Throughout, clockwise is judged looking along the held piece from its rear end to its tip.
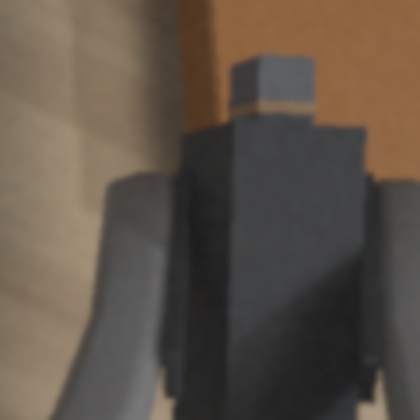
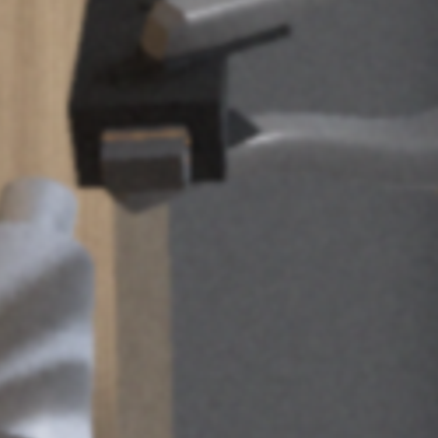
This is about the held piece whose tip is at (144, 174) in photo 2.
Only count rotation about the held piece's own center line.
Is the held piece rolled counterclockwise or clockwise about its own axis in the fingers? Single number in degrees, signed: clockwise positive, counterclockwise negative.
17
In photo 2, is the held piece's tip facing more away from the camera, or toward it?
toward
